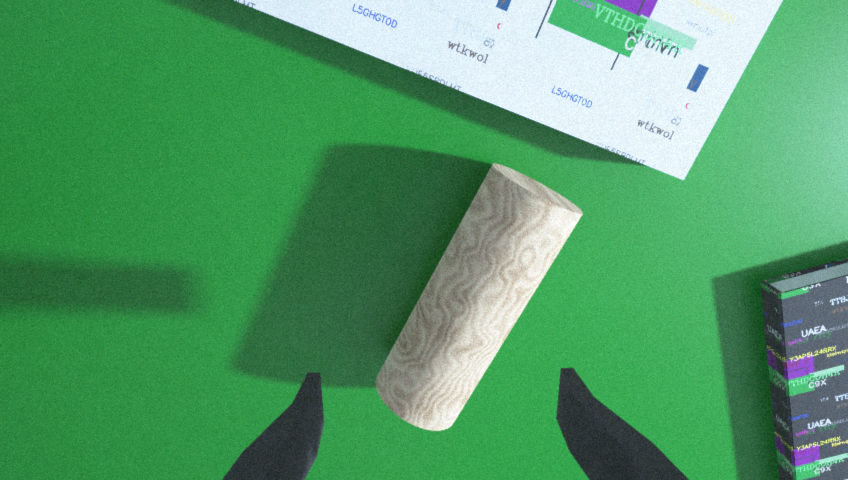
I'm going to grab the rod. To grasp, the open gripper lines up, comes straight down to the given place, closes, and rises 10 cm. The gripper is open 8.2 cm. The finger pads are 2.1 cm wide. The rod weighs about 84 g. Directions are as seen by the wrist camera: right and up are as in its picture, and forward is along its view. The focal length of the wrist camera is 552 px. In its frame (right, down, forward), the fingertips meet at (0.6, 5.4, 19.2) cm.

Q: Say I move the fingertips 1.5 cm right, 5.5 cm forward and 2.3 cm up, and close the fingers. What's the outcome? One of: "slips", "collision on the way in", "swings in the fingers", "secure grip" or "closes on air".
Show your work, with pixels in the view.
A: Open fingertips: (378, 310) and (561, 307)
Their height above the table: 1.2 cm
Way in: clear.
The fingers overlap it by 2.8 cm from their tips.
Width at the pads: 5.2 cm
Once gripped, the pads press on it about 10° from head-on.
Weight: about 84 g
Center of mass: (472, 299), 1.0 cm horizontally from the middle of where it's gripped
The pads can hold that.
Answer: secure grip
